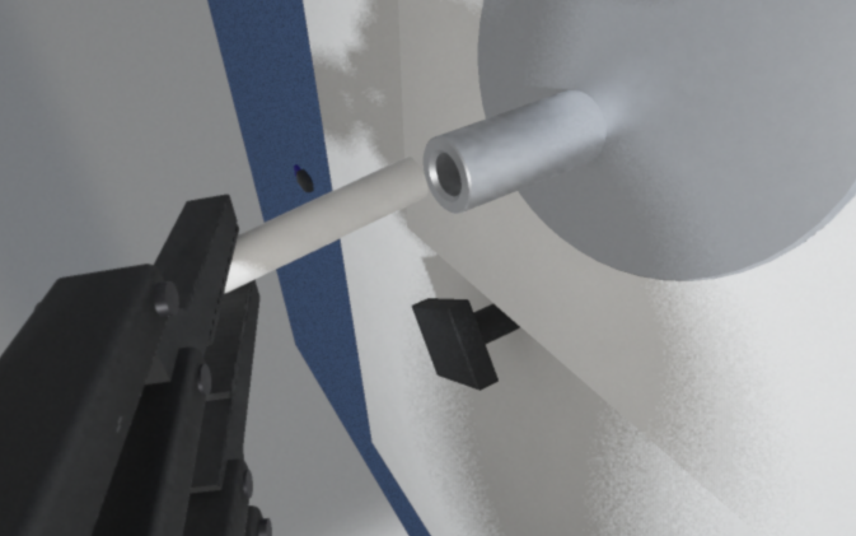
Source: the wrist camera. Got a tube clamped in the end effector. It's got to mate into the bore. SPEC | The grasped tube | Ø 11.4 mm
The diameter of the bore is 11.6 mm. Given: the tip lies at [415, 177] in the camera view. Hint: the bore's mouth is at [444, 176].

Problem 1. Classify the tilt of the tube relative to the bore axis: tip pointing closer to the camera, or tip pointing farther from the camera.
closer
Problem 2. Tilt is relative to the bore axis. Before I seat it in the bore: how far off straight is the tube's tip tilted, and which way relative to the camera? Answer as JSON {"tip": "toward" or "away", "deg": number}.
{"tip": "toward", "deg": 7.3}
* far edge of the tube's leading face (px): [408, 179]
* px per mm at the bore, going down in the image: 3.9
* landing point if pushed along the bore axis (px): [441, 167]
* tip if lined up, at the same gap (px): [418, 186]
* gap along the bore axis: 7.7 mm
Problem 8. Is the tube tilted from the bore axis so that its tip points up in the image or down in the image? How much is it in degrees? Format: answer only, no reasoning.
4.9 degrees up
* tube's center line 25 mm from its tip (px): [327, 218]
